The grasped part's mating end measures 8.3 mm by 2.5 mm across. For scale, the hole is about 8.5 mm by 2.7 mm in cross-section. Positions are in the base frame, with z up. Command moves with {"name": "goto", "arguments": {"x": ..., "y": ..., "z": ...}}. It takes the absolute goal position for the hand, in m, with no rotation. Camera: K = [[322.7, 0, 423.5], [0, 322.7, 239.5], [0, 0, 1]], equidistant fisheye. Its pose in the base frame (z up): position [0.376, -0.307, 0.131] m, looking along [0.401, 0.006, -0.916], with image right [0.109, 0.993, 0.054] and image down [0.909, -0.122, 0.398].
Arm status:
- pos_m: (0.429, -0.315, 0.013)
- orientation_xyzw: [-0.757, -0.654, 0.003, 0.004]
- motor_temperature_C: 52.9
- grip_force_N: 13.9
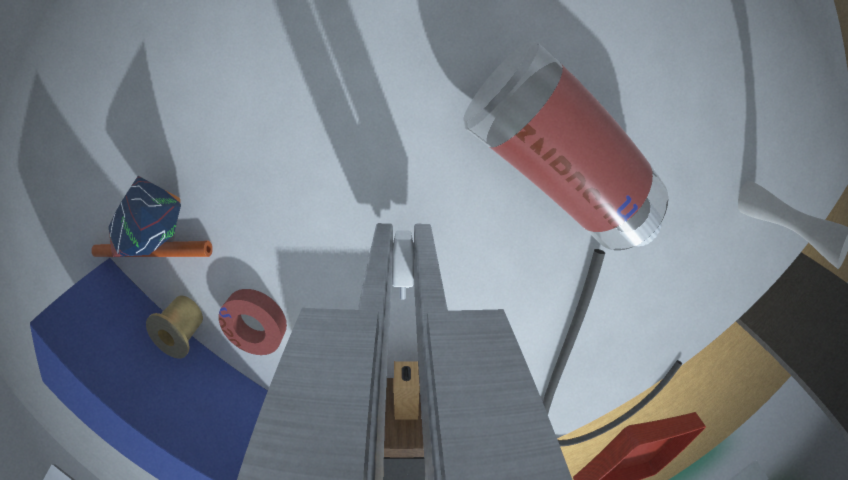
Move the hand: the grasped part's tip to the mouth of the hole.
{"name": "goto", "arguments": {"x": 0.473, "y": -0.320, "z": 0.016}}
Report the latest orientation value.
[-0.757, -0.654, 0.003, 0.004]
